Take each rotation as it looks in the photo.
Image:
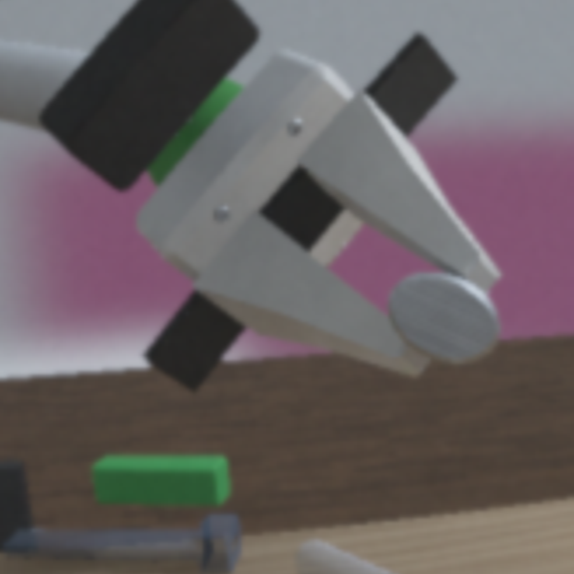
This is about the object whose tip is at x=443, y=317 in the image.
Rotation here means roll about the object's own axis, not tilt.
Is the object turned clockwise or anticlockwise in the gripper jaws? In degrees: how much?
15 degrees anticlockwise
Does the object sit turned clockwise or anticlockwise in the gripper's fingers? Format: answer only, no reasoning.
anticlockwise
